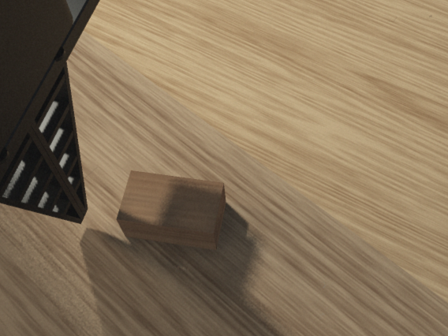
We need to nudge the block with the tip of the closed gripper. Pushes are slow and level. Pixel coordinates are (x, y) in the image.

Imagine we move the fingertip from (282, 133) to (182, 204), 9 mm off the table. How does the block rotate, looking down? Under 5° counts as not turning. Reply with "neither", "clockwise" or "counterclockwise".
clockwise
